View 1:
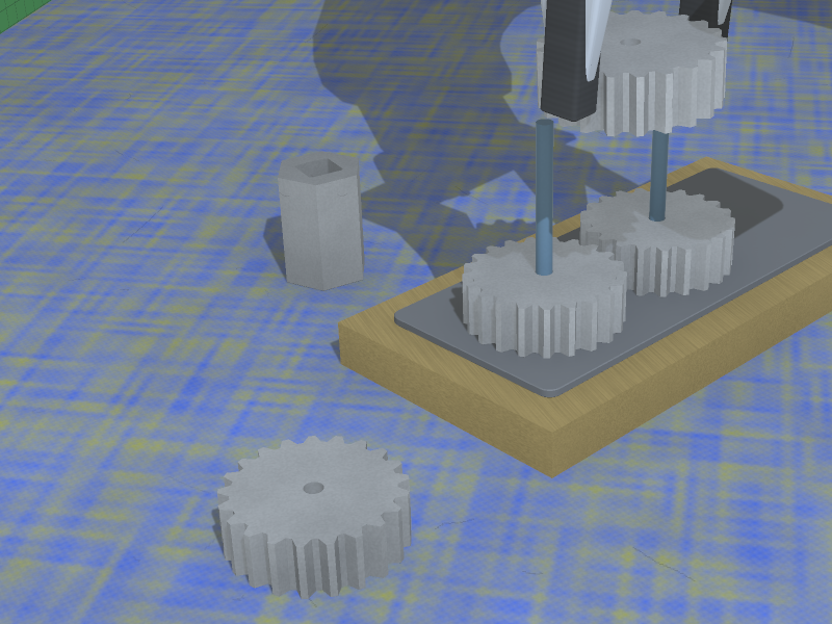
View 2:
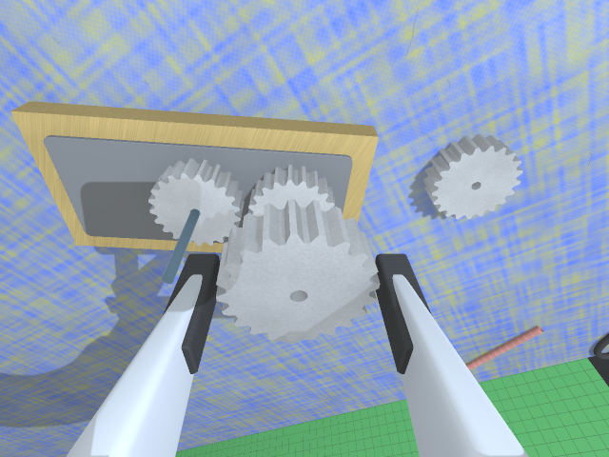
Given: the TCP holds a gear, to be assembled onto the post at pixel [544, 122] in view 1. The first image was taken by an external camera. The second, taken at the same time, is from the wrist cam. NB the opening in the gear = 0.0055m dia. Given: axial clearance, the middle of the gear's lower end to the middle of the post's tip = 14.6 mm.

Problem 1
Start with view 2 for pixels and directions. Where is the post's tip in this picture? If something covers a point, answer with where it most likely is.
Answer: [290, 285]

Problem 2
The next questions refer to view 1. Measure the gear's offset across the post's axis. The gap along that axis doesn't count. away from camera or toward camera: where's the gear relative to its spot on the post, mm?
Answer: toward camera, 21.0 mm

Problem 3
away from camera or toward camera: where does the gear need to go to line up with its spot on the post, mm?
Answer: away from camera, 21.0 mm

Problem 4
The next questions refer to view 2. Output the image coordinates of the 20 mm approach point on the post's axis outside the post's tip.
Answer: [289, 325]

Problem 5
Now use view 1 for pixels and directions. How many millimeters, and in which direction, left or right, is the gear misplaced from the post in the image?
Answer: 23.6 mm, right

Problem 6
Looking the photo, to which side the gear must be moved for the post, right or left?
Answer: Left

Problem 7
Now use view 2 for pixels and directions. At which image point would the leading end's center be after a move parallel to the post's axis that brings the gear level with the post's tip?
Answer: [296, 231]

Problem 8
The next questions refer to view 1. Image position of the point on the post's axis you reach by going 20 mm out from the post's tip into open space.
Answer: [545, 55]

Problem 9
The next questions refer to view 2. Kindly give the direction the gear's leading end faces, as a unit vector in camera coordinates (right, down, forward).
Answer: [-0.06, -0.62, 0.78]

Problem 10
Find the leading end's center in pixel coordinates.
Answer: [296, 258]

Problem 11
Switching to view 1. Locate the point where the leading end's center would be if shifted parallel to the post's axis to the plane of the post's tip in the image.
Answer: [628, 149]

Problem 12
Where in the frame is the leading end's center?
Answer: [630, 98]

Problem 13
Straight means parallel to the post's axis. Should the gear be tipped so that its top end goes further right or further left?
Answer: right

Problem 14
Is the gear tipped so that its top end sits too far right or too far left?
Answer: left

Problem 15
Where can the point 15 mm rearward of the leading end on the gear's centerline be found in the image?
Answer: [630, 45]

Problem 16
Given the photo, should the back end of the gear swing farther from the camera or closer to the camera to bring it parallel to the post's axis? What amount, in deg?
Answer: Farther, 2.8 deg

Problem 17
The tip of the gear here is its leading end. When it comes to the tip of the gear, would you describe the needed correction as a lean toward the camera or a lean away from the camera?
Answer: Toward

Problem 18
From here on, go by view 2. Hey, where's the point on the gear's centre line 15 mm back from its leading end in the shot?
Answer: [298, 293]

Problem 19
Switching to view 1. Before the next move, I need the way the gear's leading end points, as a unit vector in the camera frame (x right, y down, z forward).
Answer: [0.07, 0.86, 0.51]
